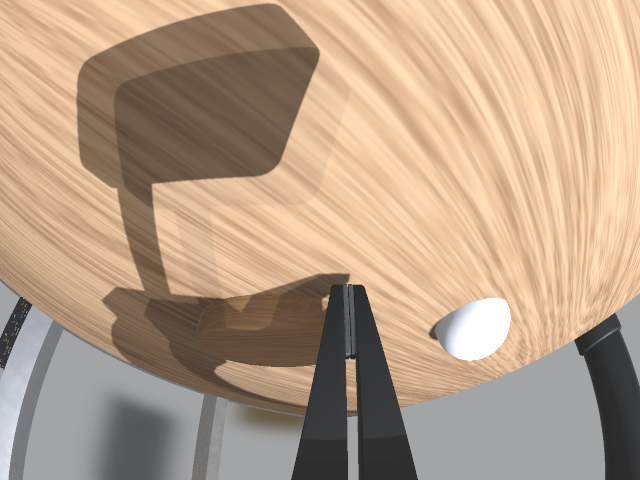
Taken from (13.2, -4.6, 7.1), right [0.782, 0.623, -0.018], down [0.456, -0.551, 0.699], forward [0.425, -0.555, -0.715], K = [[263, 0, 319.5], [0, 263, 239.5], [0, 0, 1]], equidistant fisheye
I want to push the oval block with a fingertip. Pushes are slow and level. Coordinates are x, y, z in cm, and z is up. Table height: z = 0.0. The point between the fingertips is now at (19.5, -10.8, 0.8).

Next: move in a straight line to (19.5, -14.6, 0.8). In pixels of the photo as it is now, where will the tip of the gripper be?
(295, 320)

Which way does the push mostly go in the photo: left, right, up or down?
left

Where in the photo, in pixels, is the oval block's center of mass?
(269, 336)

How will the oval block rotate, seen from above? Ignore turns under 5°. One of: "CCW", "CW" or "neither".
neither
